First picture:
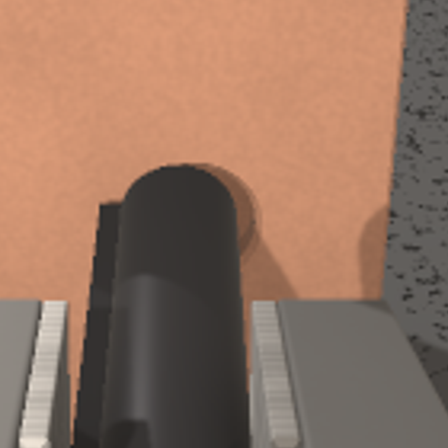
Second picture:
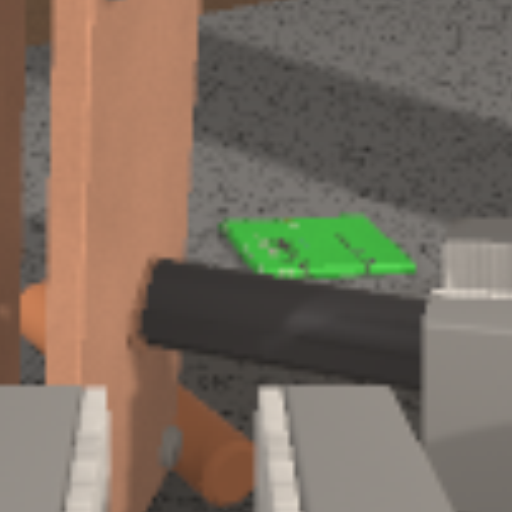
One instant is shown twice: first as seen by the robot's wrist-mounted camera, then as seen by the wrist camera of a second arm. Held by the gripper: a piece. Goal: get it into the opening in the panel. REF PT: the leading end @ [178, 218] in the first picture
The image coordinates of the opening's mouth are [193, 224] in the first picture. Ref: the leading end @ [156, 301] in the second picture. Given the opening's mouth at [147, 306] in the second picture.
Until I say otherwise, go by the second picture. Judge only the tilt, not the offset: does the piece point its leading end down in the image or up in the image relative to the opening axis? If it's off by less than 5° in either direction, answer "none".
none

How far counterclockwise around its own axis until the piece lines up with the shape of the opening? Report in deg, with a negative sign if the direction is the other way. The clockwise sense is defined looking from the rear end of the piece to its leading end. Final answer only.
-1

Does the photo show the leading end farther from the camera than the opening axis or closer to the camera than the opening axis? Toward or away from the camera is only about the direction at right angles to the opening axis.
Closer

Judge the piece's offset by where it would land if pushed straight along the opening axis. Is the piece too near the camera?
Yes

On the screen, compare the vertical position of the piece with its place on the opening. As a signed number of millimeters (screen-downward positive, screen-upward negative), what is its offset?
-0.7 mm
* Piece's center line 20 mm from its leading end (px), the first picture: [176, 335]
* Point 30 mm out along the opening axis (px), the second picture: [395, 345]
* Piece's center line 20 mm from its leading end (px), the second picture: [321, 329]
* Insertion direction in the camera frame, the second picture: [-0.96, -0.13, 0.23]
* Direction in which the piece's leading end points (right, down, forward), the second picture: [-0.96, -0.14, 0.24]
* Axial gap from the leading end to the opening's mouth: 1.5 mm
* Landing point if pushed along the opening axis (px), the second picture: [144, 300]
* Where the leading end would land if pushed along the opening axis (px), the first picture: [177, 210]

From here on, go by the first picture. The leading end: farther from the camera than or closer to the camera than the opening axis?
Closer

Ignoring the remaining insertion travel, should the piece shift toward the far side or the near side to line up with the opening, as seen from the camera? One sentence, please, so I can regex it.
It should shift toward the far side.
